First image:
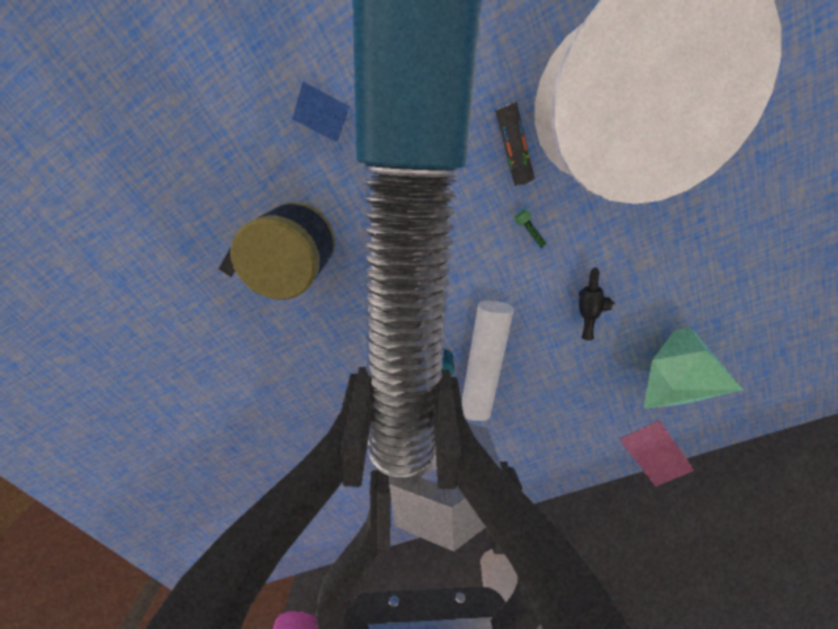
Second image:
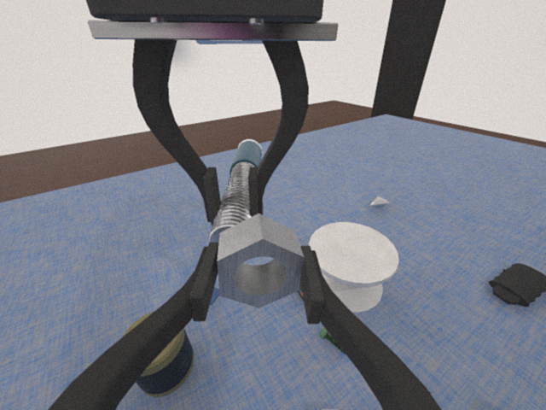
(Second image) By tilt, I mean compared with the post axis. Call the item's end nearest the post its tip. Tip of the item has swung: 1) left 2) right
1

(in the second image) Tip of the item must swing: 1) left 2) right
2

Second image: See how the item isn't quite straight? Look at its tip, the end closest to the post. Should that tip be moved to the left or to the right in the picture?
Right

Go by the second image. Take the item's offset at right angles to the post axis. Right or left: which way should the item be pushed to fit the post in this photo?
It should be pushed to the left.
